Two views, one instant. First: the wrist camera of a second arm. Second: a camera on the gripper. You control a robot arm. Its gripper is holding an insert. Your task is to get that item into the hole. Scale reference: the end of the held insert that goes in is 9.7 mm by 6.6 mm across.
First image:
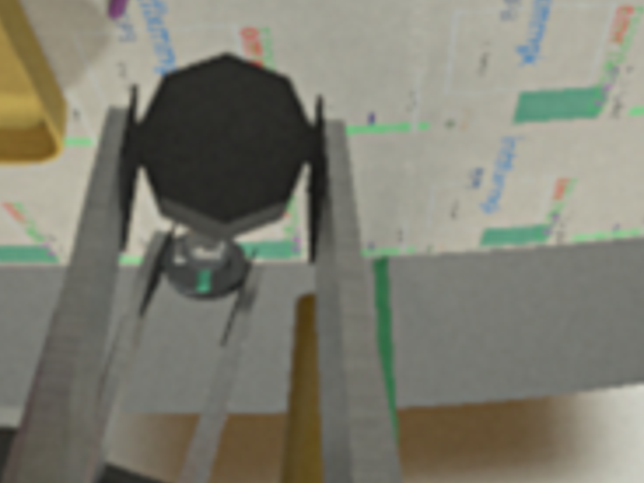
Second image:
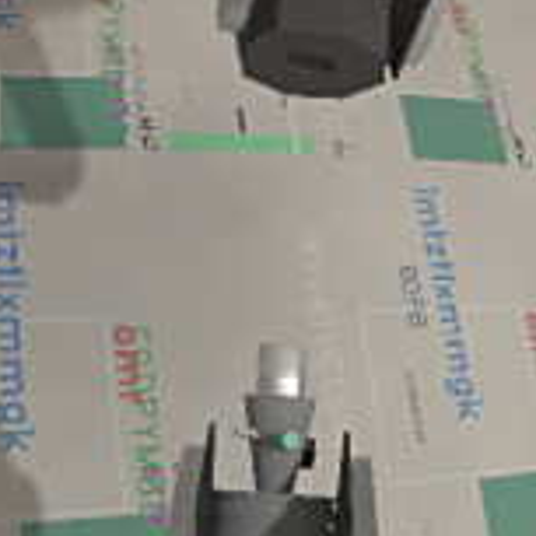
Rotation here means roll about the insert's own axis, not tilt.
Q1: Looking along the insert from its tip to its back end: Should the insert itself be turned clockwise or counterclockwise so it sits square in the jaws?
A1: clockwise
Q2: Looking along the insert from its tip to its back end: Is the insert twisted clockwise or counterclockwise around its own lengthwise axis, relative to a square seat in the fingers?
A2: counterclockwise
